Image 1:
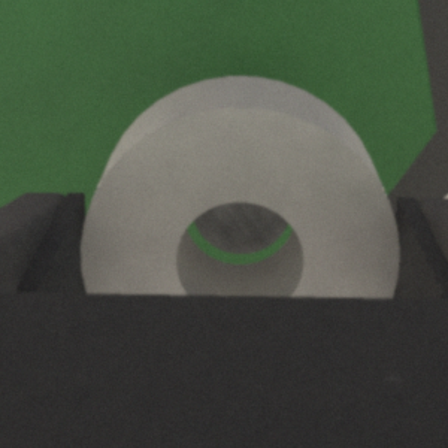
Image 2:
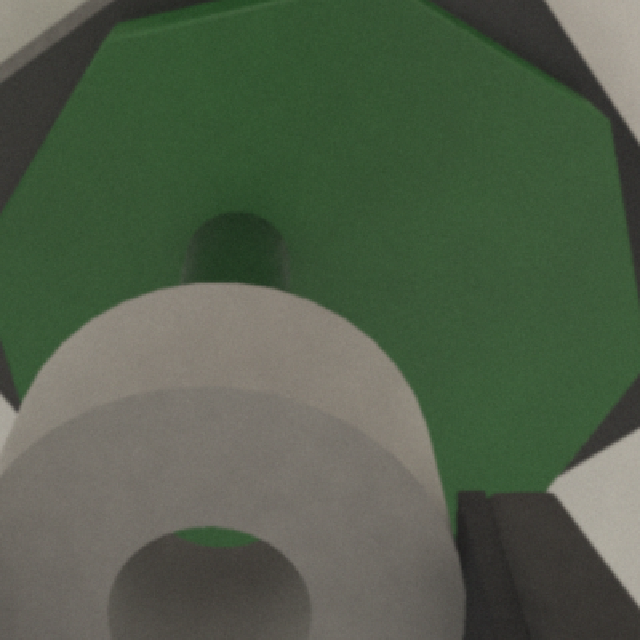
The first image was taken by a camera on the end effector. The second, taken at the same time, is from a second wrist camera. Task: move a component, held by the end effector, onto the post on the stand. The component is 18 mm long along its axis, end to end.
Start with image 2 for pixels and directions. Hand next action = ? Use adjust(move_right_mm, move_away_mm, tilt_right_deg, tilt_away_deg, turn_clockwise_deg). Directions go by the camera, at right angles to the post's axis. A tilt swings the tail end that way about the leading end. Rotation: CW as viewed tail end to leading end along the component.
adjust(-0.3, -0.3, 0, 0, 0)
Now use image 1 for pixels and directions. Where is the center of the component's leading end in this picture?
(239, 212)
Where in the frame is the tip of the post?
(241, 208)
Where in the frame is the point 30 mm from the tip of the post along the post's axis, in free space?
(241, 292)
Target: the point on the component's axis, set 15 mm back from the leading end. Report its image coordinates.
(239, 251)
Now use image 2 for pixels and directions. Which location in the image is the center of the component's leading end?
(221, 474)
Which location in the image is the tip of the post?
(220, 454)
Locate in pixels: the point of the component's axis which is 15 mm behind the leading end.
(212, 584)
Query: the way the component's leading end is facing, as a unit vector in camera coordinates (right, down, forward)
[0.00, -0.23, 0.97]
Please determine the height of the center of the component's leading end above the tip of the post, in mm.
2.9 mm
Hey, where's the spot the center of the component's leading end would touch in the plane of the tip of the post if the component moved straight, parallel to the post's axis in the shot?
(223, 457)
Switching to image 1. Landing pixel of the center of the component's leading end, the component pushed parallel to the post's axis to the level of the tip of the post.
(239, 206)
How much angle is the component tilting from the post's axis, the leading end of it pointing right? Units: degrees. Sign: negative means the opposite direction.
0
